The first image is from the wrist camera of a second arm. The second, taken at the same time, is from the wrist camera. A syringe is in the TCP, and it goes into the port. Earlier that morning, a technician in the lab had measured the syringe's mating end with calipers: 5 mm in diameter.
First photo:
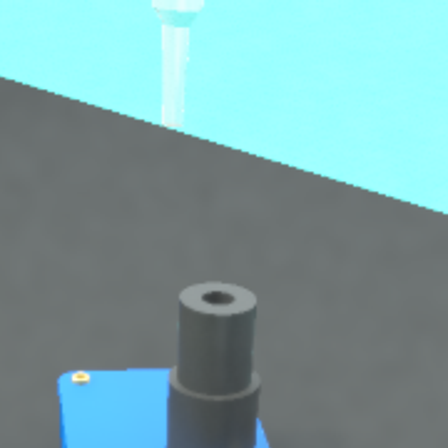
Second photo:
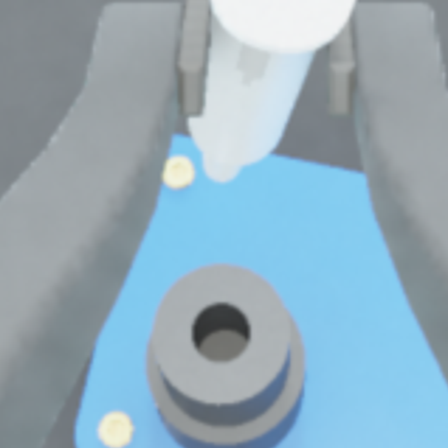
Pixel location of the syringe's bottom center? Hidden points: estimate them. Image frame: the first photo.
(172, 124)
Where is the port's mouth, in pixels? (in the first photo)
(218, 298)
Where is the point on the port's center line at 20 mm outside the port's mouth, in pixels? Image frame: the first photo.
(222, 206)
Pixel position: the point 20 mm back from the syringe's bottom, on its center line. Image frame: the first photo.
(177, 13)
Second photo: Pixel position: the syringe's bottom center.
(222, 162)
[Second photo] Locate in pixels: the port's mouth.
(221, 332)
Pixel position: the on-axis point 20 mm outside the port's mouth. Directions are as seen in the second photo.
(216, 298)
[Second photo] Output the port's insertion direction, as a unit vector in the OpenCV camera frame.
[0.00, 0.44, 0.90]
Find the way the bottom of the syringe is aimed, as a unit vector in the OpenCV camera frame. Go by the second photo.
[-0.09, 0.39, 0.91]
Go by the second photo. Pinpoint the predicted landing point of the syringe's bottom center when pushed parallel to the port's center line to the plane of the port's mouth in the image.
(230, 241)
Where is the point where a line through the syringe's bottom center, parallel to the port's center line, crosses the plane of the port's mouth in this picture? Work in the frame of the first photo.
(167, 301)
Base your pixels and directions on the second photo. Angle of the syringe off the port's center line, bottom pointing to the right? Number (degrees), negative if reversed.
-5
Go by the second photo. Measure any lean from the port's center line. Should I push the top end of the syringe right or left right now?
Left
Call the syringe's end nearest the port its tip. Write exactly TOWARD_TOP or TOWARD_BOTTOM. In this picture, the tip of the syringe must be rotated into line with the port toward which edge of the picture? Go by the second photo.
TOWARD_BOTTOM
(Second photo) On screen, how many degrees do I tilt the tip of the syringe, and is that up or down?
3°, down
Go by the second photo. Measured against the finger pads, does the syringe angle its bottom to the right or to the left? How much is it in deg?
left, 5°
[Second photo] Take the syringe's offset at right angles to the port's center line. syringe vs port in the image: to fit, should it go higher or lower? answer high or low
low
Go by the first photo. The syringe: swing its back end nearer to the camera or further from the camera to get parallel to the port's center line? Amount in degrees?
nearer, 6°
